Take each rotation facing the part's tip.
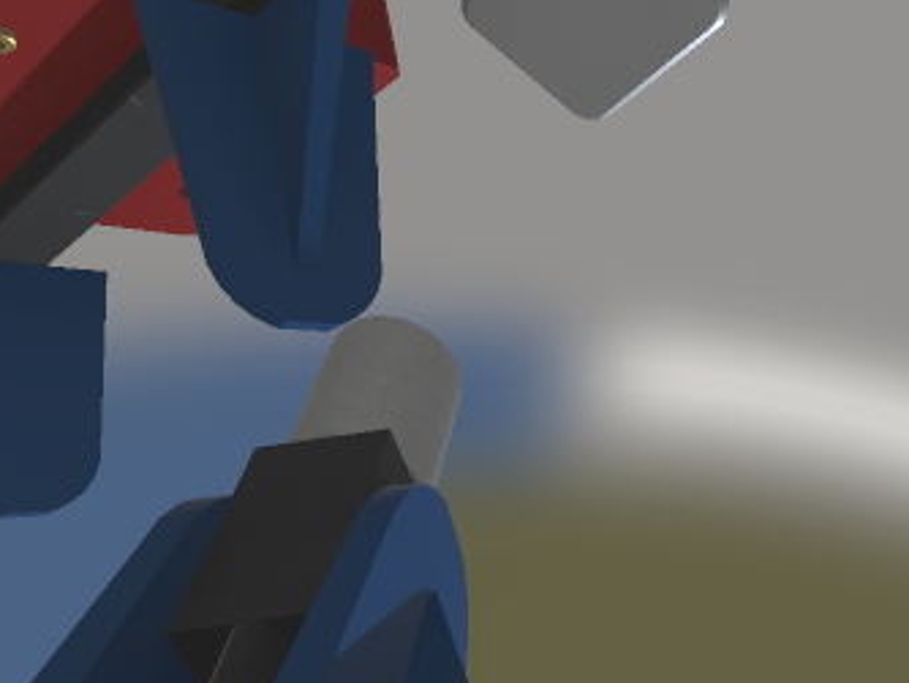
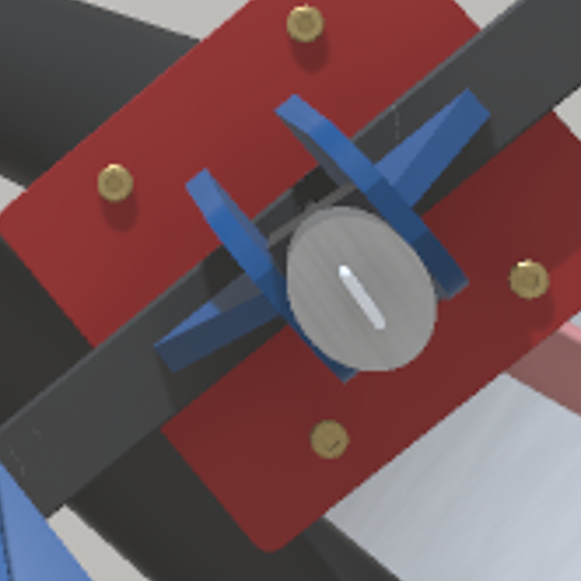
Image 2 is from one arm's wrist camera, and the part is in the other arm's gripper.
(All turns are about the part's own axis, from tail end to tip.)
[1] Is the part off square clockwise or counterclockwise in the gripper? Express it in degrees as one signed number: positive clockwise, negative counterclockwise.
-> 5

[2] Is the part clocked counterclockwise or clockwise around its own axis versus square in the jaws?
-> Clockwise
